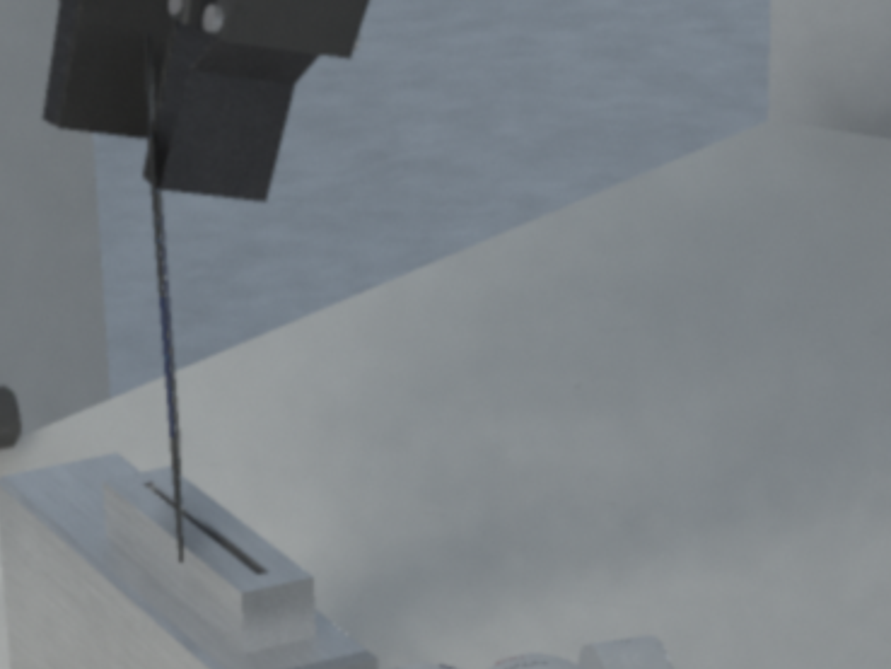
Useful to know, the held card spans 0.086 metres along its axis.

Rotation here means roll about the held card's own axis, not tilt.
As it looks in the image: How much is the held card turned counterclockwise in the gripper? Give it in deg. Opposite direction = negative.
-23
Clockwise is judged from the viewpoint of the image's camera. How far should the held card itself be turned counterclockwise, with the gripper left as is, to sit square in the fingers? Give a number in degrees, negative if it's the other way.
23
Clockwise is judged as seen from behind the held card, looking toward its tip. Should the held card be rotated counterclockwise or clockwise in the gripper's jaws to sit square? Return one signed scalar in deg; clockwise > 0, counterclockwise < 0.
-23
